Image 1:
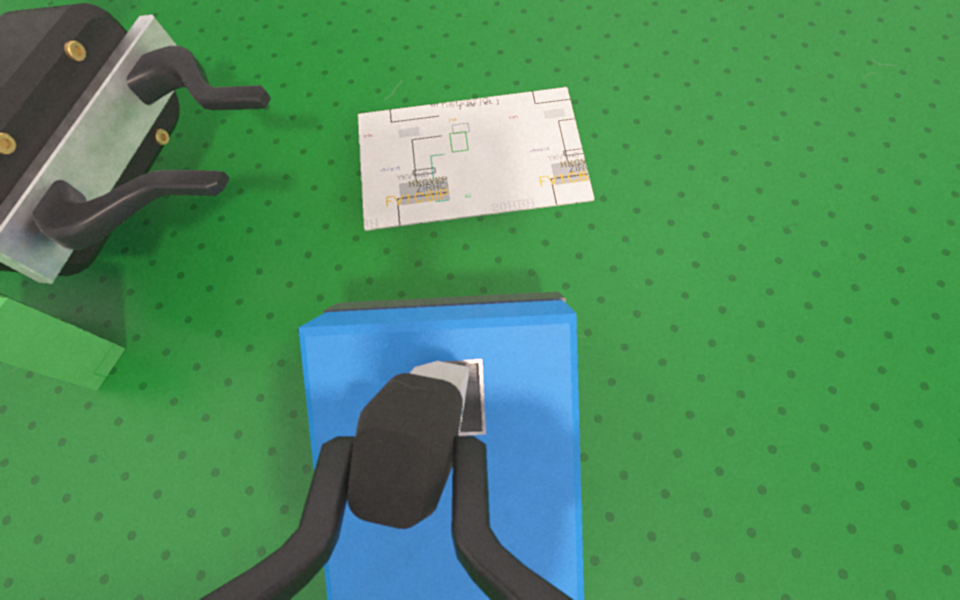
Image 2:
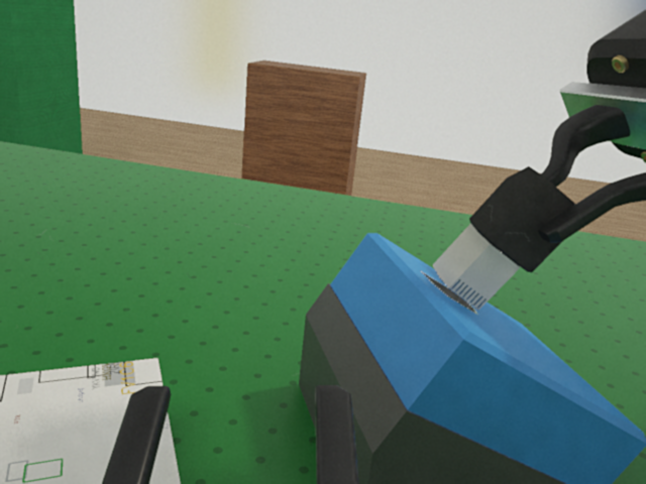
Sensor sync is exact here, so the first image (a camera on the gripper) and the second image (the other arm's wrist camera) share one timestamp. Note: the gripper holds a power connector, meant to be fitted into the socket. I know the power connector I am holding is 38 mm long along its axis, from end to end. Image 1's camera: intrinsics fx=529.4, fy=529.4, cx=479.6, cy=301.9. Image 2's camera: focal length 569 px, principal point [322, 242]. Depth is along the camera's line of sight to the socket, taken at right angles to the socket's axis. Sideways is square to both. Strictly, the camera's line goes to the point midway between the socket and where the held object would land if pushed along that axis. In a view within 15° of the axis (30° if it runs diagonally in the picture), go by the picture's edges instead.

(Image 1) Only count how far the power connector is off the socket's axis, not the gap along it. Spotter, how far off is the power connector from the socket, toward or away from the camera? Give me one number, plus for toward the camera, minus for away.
+1 mm
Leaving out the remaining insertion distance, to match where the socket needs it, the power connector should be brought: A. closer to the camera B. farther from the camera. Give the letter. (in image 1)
B
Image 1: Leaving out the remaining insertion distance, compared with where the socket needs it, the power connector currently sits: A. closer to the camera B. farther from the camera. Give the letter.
A
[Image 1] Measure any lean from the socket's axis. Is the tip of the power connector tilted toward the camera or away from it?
toward
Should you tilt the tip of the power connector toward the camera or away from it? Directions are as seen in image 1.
away
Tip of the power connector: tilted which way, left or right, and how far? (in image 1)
6.4° to the right
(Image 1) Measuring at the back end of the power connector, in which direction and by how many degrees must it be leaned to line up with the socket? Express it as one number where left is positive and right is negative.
-6.4°
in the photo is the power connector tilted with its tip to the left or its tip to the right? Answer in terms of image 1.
right
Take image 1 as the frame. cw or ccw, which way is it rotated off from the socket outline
cw
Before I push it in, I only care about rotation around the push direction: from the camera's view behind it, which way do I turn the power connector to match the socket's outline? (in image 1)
Counterclockwise
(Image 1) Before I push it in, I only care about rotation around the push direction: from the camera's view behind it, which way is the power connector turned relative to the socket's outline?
Clockwise
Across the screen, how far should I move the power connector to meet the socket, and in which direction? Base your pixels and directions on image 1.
3 mm to the right
